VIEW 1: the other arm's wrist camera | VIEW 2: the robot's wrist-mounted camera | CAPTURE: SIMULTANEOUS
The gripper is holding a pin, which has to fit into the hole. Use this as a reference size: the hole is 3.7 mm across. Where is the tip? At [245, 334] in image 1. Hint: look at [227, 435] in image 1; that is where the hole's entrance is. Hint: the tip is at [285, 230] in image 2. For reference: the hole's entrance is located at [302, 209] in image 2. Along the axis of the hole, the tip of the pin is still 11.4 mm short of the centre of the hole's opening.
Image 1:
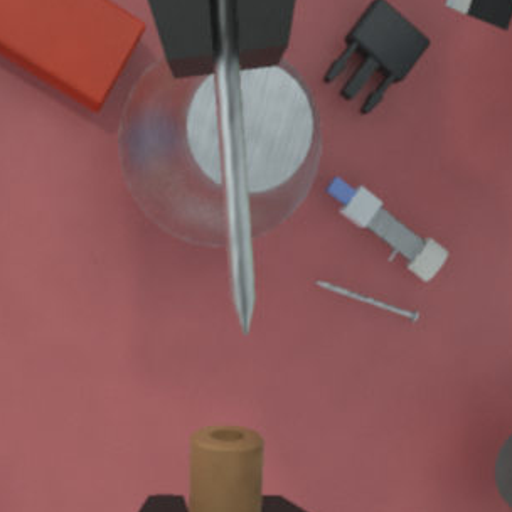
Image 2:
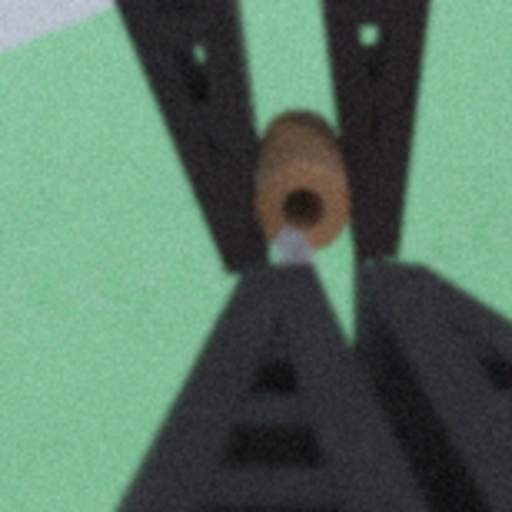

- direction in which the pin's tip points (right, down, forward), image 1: [0.10, 0.98, 0.19]
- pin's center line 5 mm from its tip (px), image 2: [292, 250]
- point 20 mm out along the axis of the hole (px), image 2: [307, 283]
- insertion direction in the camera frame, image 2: [0.11, -0.12, 0.99]
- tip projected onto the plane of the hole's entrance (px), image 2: [284, 192]
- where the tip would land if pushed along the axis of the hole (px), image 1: [241, 440]

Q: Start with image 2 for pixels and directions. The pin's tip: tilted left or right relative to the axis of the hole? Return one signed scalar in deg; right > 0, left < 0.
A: -6

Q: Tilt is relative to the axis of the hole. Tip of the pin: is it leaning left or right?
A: Left.

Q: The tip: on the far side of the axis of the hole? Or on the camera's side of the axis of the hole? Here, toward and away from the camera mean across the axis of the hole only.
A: camera's side

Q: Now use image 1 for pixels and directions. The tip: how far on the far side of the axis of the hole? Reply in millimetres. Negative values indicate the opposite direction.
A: -1.4

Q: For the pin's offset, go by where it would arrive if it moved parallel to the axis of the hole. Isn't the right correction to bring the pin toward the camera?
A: No
